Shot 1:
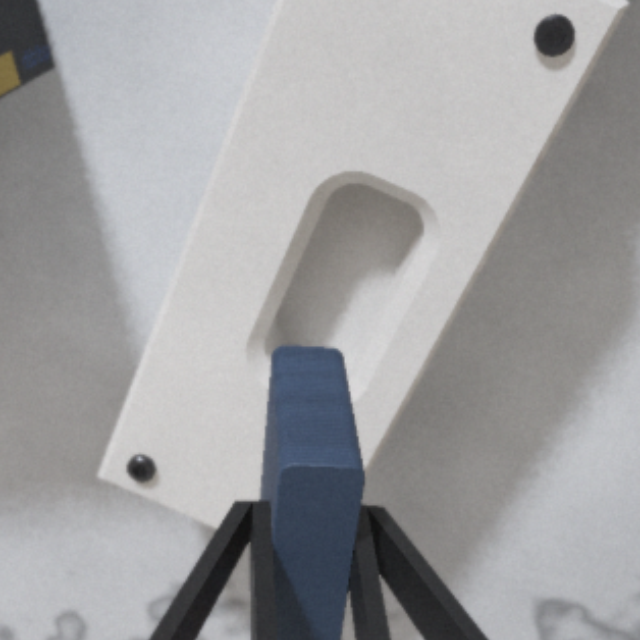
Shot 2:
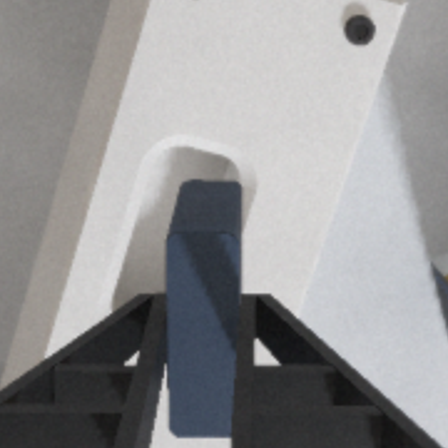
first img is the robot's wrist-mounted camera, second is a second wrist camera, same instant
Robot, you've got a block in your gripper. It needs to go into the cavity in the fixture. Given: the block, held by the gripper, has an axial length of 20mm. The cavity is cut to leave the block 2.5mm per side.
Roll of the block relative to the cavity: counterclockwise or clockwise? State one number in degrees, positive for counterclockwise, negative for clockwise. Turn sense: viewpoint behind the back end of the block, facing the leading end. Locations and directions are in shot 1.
17
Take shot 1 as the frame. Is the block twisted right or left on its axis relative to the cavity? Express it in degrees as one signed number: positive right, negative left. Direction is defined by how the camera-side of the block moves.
-17
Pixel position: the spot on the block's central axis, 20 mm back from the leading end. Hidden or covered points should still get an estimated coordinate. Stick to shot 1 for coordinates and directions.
(311, 563)
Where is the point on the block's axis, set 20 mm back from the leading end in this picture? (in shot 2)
(202, 336)
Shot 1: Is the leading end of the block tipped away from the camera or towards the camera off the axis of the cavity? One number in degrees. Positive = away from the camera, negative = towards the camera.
-1
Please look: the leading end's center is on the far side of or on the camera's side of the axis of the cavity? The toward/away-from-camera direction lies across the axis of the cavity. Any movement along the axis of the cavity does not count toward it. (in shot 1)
Far side
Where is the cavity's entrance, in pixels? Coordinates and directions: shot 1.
(338, 297)
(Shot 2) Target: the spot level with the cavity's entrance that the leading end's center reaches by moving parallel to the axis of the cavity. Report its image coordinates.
(183, 205)
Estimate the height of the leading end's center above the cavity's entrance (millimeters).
24 mm
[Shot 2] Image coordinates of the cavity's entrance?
(177, 248)
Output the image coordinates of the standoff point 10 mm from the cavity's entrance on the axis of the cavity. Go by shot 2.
(187, 275)
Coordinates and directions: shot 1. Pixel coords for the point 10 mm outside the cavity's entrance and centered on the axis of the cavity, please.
(329, 331)
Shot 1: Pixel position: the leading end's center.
(299, 437)
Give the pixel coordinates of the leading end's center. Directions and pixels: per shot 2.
(211, 271)
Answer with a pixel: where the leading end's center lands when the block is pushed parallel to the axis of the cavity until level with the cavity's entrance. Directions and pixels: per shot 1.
(326, 340)
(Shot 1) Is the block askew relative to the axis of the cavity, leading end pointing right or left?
Left
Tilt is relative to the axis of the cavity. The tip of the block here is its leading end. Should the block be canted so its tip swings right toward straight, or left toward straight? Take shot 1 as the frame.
Right
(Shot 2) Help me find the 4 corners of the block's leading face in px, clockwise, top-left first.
(178, 179), (243, 179), (242, 361), (181, 360)
